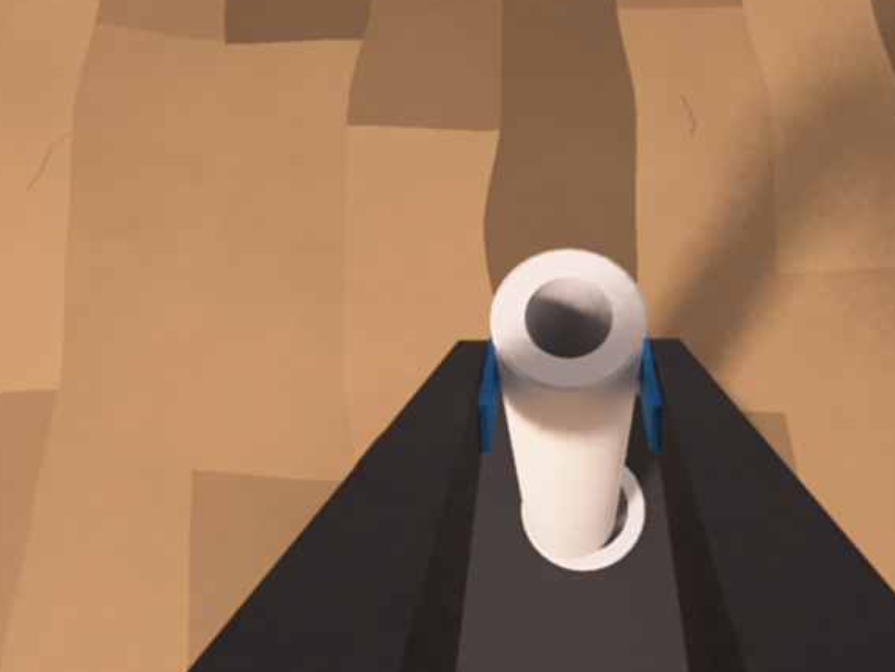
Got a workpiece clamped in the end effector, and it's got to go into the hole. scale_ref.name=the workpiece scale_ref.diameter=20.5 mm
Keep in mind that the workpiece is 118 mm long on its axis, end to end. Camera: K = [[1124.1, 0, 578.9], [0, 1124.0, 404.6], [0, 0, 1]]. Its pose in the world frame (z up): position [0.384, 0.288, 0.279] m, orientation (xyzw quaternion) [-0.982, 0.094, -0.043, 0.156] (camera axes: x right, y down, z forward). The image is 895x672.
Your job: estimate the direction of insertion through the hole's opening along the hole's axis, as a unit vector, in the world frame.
[0.00, 0.00, -1.00]

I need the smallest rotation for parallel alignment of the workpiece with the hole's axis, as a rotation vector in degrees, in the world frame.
[0, 3, 0]

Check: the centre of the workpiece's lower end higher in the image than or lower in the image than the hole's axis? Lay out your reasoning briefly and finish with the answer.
Bottom at x=570, y=515, hole at x=583, y=508
Gap along the axis ≈ 0.7 mm
Pushed straight in, it lands at x=570, y=515
Its miss has a component of 7.8 px toward the bottom of the picture
Scale that way ≈ 4.23 px/mm
Offset = 7.8 / 4.23 = 1.8 mm
Answer: Lower

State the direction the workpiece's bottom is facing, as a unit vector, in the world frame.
[0.05, -0.01, -1.00]

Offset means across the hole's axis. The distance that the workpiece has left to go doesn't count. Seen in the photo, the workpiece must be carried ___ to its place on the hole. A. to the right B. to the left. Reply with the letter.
A

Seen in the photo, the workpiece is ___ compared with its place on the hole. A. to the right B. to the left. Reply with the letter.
B

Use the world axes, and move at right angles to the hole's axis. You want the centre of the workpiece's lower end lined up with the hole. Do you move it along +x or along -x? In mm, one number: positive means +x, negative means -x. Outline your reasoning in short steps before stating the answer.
Move right ≈ 3.1 mm, along [0.98, -0.20, 0.00]
Move toward the bottom of the picture ≈ -1.8 mm, along [-0.20, -0.98, 0.00]
x: 3.1 × 0.98 + -1.8 × -0.2 = 3.4 mm
Answer: 3.4
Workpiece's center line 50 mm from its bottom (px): x=569, y=456
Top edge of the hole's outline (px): x=583, y=464
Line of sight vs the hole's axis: 14°
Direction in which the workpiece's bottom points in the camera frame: [-0.01, 0.31, 0.95]
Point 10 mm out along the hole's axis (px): x=586, y=498
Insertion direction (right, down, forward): [-0.05, 0.31, 0.95]
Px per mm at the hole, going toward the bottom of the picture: 4.2
